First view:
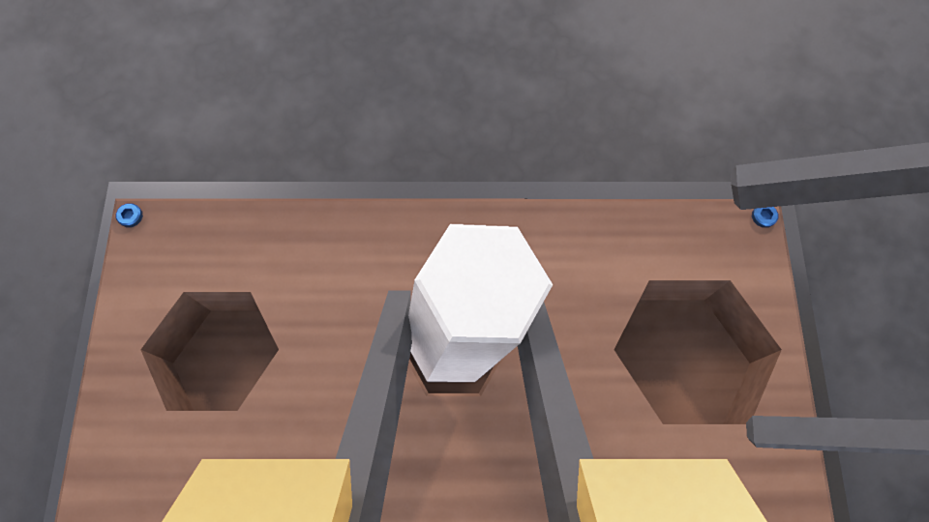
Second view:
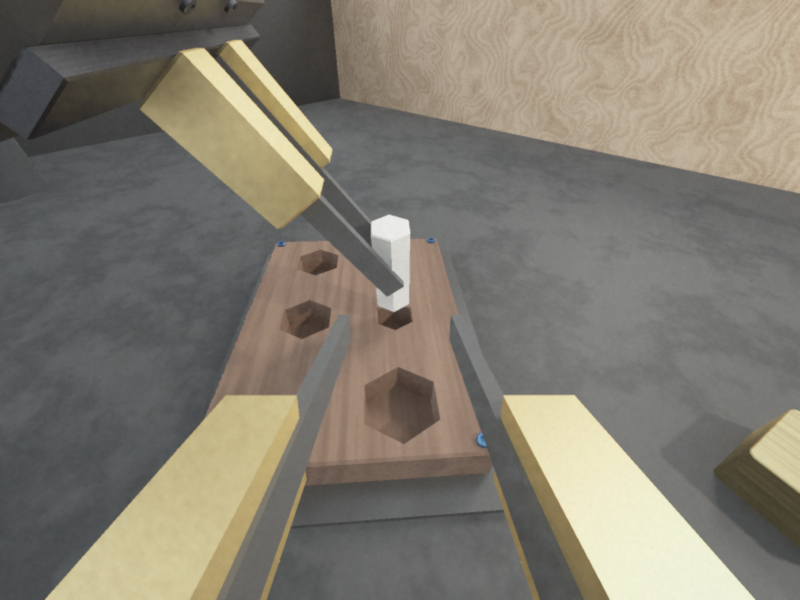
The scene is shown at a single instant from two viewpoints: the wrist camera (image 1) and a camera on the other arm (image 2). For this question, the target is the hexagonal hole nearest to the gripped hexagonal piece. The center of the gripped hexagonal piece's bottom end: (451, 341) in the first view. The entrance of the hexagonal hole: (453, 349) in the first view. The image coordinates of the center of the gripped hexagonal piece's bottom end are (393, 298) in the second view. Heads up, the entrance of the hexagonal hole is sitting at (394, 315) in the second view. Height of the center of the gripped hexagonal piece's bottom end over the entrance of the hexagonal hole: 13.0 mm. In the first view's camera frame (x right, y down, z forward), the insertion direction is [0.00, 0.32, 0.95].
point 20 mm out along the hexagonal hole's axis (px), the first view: (452, 330)
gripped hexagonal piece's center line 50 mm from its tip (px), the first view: (484, 282)
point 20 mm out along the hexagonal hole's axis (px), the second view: (394, 290)
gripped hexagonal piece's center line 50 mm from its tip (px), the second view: (389, 227)
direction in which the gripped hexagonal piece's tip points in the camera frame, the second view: [0.01, 0.65, 0.76]
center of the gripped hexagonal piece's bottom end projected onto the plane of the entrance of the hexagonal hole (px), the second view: (393, 314)
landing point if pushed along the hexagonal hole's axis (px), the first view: (452, 352)
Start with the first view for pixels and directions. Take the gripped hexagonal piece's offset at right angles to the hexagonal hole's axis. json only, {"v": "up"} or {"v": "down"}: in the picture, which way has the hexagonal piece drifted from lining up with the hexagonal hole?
{"v": "down"}
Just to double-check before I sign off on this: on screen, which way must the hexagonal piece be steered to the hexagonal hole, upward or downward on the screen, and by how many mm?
Upward, 1 mm
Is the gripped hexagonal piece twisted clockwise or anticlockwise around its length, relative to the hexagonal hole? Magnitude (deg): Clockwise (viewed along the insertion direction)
0 deg
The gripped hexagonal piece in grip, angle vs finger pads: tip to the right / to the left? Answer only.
left
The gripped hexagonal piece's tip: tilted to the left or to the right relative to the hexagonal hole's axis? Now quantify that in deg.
left, 7 deg
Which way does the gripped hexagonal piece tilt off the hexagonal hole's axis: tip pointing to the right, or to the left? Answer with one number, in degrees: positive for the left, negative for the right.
7
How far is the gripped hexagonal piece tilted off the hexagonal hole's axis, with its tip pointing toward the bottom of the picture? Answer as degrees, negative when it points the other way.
-2
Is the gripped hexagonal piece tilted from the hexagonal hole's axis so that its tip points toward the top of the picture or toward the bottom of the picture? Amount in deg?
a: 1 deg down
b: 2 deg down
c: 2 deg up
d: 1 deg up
c
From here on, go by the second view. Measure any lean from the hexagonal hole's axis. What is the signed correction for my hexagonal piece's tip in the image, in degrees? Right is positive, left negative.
-2°
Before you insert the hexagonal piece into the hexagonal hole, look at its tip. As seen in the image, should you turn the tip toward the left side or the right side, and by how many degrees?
The left side, 2 degrees
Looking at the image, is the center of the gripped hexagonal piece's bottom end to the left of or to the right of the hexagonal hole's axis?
left
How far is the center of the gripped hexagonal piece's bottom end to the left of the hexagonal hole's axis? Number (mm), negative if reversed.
1
